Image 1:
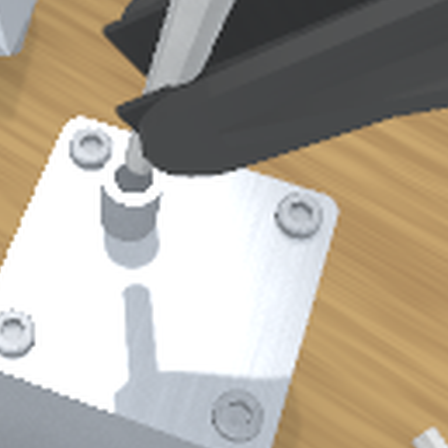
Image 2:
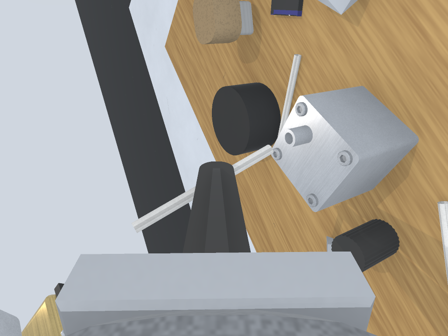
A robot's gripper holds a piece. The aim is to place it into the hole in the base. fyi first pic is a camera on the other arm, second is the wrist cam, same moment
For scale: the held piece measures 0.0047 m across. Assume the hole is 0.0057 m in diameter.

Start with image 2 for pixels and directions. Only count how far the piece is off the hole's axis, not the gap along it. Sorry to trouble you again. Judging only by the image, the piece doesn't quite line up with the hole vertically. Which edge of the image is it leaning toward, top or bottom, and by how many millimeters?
Bottom, 2.8 mm

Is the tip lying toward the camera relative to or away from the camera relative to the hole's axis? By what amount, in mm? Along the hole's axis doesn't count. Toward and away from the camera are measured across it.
away, 1.6 mm

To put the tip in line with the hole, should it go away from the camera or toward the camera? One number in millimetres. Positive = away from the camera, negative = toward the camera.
-1.6

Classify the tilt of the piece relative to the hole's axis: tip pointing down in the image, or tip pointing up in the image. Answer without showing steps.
up

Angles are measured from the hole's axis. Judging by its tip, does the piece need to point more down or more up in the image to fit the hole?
down

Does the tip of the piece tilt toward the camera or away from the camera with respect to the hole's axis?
toward

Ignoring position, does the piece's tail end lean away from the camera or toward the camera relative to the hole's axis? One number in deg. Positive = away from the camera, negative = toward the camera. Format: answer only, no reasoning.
9.8
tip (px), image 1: (142, 156)
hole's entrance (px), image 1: (133, 177)
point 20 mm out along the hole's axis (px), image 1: (144, 98)
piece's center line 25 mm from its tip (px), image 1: (162, 104)
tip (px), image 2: (270, 149)
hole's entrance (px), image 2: (288, 138)
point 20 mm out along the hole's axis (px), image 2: (255, 146)
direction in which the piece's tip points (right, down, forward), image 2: [0.83, -0.47, 0.31]
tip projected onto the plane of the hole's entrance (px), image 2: (287, 144)
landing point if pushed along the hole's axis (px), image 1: (135, 197)
